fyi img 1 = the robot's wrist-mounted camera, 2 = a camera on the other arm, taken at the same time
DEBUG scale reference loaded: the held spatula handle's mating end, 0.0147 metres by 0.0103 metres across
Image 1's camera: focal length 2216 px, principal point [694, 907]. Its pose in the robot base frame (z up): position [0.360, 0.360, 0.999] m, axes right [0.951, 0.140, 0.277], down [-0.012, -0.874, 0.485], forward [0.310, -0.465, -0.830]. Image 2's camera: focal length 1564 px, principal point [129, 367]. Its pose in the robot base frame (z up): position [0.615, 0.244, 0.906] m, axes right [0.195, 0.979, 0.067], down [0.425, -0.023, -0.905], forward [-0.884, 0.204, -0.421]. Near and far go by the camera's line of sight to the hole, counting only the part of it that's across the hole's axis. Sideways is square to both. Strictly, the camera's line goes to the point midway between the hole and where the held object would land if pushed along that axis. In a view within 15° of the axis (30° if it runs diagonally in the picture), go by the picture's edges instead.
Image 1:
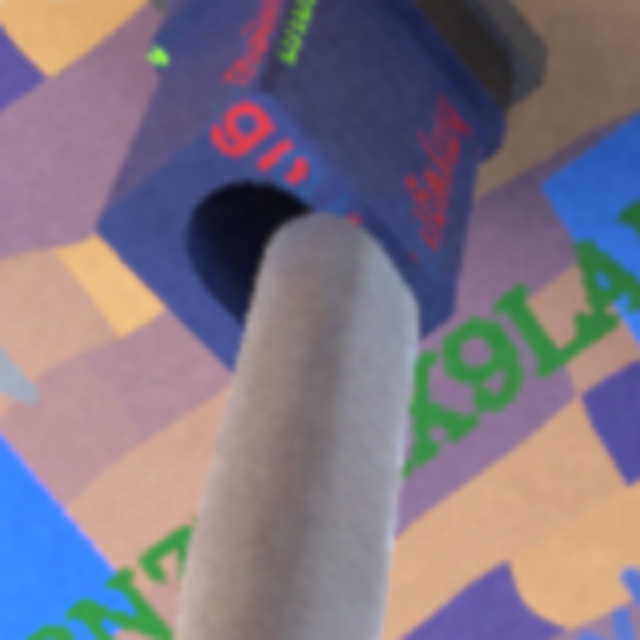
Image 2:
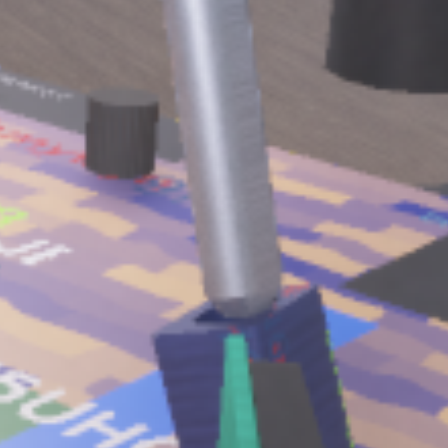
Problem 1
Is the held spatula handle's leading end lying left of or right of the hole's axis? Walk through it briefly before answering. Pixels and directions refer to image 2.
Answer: Leading end at [247, 310], hole at [236, 308]
Gap along the axis ≈ 0.5 mm
Pushed straight in, it lands at [248, 313]
Its miss has a component of 10.7 px right
Scale that way ≈ 6.13 px/mm
Offset = 10.7 / 6.13 = 1.7 mm
Answer: right

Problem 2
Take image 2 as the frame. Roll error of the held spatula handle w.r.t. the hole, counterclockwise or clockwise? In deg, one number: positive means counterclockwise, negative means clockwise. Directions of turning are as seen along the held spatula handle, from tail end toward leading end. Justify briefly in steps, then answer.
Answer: Across its leading end, its midline runs from [232, 310] to [263, 311]
Matched to the hole, that would run from [230, 310] to [264, 310]
So it's rolled about 8° clockwise
Answer: -8

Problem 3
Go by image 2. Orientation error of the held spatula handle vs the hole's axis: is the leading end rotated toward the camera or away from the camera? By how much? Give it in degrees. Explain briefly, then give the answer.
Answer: If it were straight, the held spatula handle would be seen about 77° from end-on
It's seen about 76° from end-on
Its tail end leans 77 - 76 = 1° toward the camera, so its leading end points away from the camera
Answer: away, 1°

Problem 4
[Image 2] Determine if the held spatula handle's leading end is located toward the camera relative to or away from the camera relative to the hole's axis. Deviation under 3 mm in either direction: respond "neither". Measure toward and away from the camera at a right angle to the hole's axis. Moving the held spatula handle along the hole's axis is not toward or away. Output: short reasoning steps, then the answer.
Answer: Image 2: leading end at [247, 310], hole at [236, 308]
Image 1: leading end at [345, 277], hole at [277, 269]
Let g be the gap along the axis, d the offset away from image 2's camera, and s the offset to the right in image 2
s ≈ 1.8 mm
In image 2 it looks -0.7 mm out along the axis: 0.98 g + 0.22 d = -0.7
In image 1 it looks 5.5 mm across the axis (right is positive): -1.0 d - 0.01 s = 5.5
Solving: g = 0.5 mm, d = -5.5 mm
Answer: toward
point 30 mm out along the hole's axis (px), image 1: [220, 460]
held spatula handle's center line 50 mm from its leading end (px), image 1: [288, 581]
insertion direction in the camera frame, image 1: [0.00, -0.68, 0.73]
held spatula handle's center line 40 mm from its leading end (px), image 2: [213, 62]
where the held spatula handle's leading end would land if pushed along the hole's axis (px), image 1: [346, 274]
